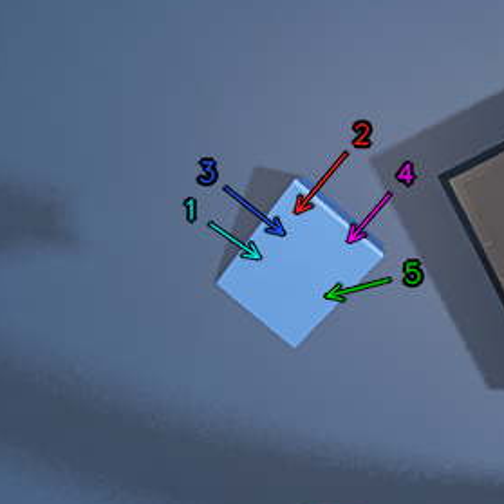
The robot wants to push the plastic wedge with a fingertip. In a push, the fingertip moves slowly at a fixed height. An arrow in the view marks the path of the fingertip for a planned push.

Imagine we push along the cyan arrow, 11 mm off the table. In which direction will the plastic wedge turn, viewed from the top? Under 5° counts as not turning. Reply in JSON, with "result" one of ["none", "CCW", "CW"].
{"result": "CCW"}
